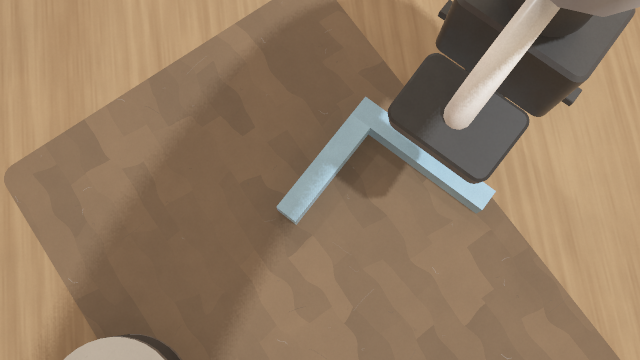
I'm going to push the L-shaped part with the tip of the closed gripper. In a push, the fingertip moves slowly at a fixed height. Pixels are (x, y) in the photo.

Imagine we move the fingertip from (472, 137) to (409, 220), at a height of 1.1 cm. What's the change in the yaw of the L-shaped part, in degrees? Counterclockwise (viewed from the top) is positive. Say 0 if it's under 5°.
-43
